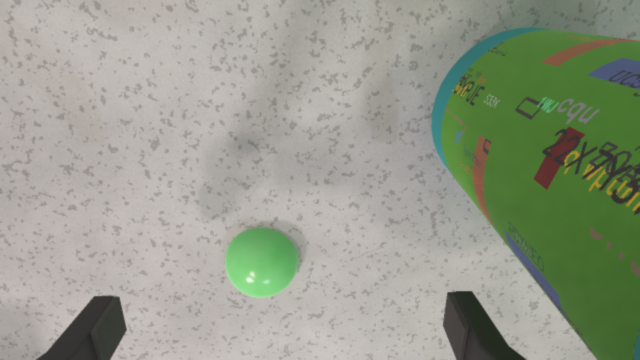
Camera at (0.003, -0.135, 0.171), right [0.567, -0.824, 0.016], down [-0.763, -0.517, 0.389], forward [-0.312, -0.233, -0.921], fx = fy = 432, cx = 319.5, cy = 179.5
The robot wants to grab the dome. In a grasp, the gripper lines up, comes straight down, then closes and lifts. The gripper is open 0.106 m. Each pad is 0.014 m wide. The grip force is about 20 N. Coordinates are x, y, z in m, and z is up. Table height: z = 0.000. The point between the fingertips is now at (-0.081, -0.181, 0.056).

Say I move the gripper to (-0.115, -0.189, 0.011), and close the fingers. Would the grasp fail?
Yes
